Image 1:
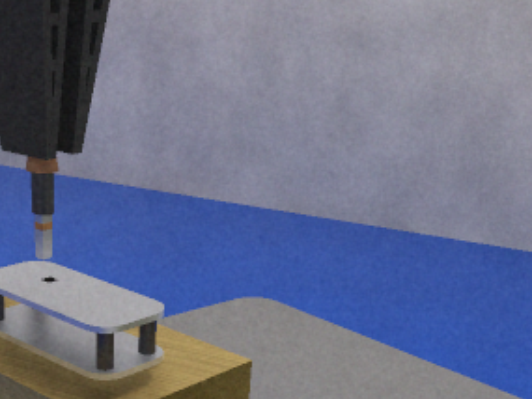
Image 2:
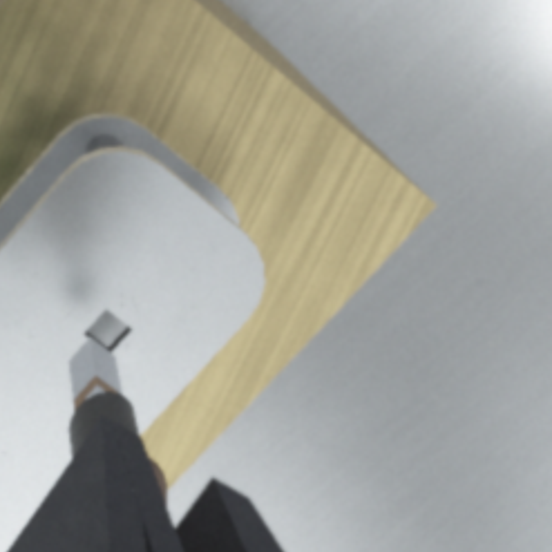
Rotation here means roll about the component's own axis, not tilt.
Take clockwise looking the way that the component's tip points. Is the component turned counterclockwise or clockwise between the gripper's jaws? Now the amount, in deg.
7° clockwise
